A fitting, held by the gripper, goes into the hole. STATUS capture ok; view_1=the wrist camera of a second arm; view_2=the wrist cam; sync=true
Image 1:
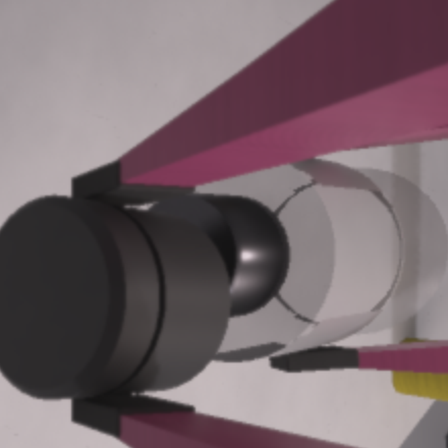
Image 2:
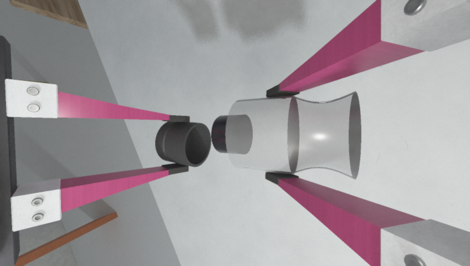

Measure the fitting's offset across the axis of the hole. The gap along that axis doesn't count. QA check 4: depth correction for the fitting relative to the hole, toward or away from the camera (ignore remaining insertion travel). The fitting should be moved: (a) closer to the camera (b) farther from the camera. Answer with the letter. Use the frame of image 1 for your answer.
a
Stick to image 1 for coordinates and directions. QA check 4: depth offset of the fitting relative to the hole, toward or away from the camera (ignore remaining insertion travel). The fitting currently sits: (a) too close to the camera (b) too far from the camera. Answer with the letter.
b
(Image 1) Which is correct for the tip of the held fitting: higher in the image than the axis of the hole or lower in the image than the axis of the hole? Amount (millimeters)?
Higher, 10 mm
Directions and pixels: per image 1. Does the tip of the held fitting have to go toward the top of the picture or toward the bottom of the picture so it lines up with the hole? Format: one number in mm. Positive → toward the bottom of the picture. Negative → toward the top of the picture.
10
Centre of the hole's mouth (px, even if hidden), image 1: [147, 302]
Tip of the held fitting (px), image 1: [177, 258]
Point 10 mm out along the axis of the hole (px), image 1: [176, 303]
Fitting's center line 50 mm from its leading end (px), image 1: [285, 254]
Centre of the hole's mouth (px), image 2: [198, 144]
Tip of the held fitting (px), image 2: [221, 134]
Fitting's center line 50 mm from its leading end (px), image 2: [283, 134]
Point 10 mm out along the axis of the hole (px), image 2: [208, 146]
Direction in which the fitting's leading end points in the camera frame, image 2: [-0.90, 0.00, 0.44]
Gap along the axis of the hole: 18 mm
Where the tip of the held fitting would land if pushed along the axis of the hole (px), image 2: [203, 132]
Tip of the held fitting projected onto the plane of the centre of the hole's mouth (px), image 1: [127, 253]
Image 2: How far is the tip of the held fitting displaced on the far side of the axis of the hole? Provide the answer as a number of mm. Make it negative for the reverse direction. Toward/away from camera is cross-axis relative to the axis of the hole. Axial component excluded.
4
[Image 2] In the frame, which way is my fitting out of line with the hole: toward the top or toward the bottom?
top
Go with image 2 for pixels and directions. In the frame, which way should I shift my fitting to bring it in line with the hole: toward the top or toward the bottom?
bottom
